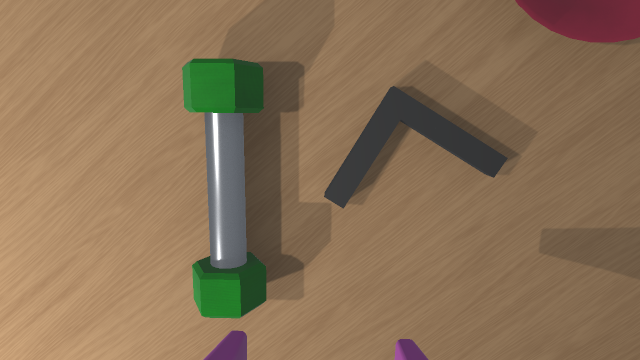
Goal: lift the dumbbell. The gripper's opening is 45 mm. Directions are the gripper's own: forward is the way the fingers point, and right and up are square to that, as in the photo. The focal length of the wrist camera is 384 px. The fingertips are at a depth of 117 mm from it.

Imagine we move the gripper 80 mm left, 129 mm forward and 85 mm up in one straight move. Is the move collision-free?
No.

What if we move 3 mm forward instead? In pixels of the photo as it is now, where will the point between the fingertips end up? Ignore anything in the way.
(320, 348)

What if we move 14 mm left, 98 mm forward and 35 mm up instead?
(301, 182)

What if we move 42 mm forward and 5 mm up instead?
(323, 279)

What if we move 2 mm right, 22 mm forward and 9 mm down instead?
(325, 340)
